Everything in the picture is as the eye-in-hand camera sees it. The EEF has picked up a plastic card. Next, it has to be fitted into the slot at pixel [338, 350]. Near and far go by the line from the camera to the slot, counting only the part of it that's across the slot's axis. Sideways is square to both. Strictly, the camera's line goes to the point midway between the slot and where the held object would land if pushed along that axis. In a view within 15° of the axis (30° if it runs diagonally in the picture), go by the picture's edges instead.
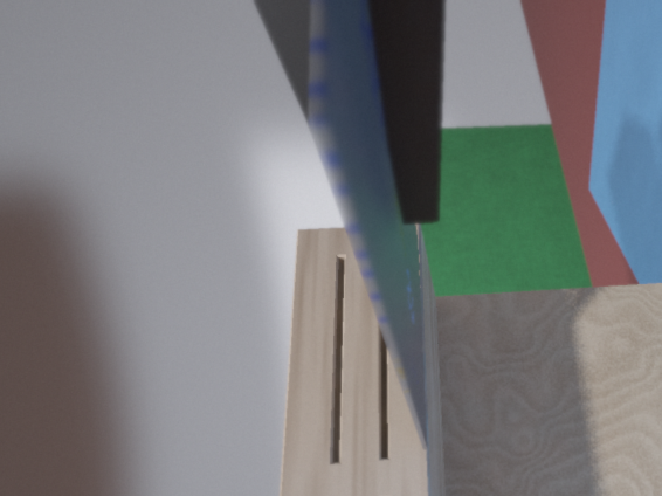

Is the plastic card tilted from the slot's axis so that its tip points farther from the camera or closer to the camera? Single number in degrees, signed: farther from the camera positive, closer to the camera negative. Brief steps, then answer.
Tip at (420,338)
50 mm back along its center line: (391,184)
If it were straight, that would be at (369,162)
The difference has a component of 26.4 px closer to the camera
At about 5.58 px/mm, that's 26.4 / 5.58 = 4.7 mm
Its back end leans asin(4.7 / 50) = 5° that way, so its tip points farther from the camera
So: 5
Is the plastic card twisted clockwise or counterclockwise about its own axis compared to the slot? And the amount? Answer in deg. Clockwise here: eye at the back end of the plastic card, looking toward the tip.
0°
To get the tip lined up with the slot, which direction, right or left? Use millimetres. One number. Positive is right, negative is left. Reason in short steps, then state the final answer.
Tip at (420,338), slot at (338,350)
Gap along the axis ≈ 2.3 mm
Pushed straight in, it lands at (421,343)
Its miss has a component of 79.4 px right
Scale that way ≈ 4.28 px/mm
Offset = 79.4 / 4.28 = 18.6 mm
So: -18.6
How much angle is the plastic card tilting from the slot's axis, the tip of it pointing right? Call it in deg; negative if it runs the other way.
-2
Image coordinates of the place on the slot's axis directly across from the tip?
(335,346)
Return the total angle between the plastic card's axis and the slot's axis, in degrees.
6°
